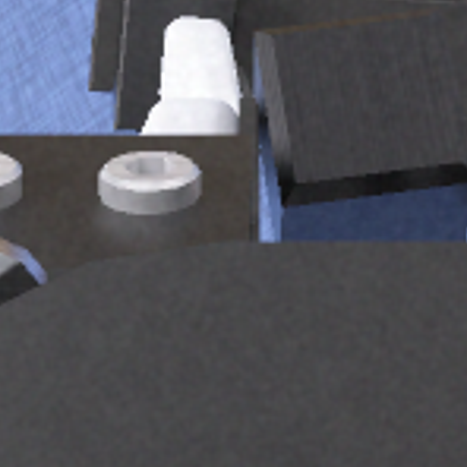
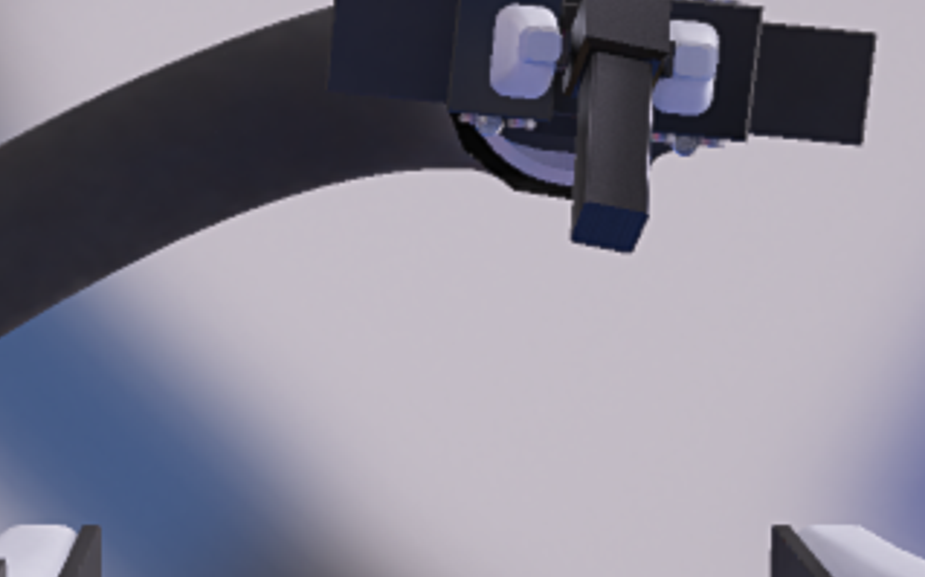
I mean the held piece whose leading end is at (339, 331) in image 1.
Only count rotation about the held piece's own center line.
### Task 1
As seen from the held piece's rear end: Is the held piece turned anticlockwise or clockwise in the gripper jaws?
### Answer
Anticlockwise

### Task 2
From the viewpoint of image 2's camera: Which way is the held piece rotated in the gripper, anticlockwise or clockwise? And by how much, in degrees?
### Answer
Clockwise, 8°

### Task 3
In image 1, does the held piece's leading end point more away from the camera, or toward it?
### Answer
Away
